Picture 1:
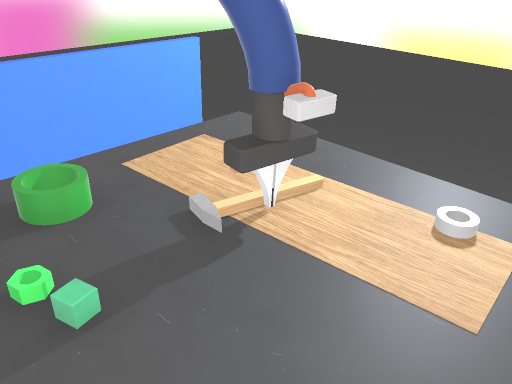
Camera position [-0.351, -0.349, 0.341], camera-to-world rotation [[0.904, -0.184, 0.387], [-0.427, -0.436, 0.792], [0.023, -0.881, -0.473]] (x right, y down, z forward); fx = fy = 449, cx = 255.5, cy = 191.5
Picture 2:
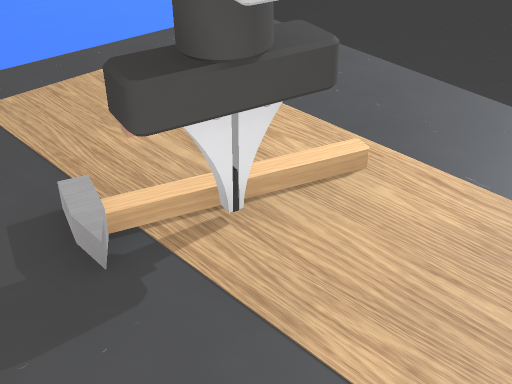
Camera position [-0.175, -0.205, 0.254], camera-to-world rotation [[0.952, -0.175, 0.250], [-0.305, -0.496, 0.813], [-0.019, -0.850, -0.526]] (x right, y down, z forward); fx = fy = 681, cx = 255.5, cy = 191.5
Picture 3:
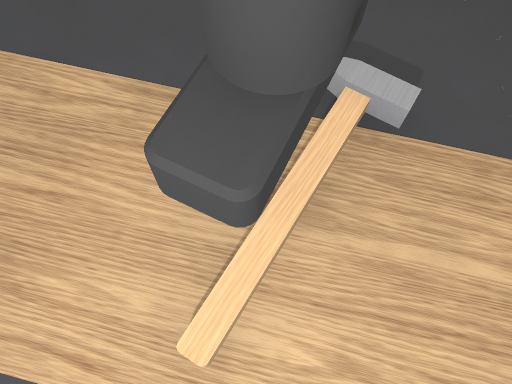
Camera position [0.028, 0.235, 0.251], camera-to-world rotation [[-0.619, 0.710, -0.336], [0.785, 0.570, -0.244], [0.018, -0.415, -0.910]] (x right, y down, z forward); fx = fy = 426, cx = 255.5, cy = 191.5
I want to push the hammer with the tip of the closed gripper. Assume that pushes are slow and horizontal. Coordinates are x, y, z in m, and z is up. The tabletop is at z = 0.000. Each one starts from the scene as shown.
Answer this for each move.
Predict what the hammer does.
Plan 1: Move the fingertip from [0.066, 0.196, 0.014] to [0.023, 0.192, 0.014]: It slides along with almost no turn.
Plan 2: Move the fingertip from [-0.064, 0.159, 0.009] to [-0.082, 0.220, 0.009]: It slides, and turns counterclockwise by about 30° (seen from above).
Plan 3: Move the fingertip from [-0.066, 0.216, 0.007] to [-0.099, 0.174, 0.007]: It slides, and turns clockwise by about 25° (seen from above).
